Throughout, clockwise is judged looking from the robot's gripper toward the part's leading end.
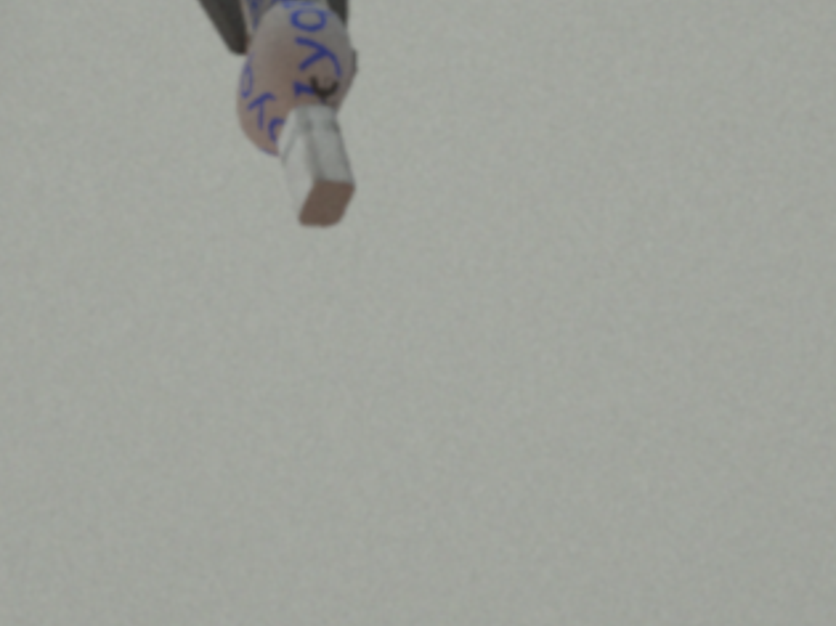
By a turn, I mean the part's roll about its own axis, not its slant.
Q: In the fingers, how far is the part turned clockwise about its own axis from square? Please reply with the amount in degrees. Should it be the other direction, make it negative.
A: -10
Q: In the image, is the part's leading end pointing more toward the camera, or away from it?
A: Toward
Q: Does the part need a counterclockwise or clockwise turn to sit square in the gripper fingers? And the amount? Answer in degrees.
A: 10° clockwise
